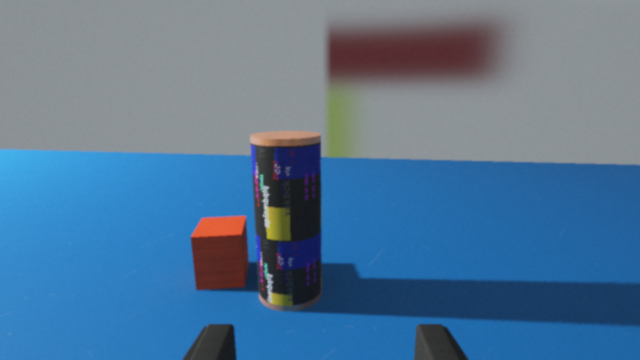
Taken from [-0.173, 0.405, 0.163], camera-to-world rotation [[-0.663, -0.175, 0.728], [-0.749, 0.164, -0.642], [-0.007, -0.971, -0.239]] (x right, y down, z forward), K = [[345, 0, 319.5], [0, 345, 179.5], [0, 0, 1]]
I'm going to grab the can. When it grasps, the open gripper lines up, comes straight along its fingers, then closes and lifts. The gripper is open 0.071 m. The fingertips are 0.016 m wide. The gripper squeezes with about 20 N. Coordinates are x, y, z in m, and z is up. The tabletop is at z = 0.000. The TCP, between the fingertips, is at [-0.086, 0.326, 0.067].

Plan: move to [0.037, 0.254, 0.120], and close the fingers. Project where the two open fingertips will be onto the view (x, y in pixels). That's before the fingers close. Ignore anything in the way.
[237, 154] and [331, 154]

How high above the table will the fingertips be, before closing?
0.120 m

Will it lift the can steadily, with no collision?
Yes
